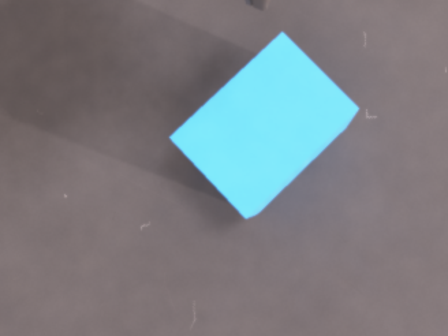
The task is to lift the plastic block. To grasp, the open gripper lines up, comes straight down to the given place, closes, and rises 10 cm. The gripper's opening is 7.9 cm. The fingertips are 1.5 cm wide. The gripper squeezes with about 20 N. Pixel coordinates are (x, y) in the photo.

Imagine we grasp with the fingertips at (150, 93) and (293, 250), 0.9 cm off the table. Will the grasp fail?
No
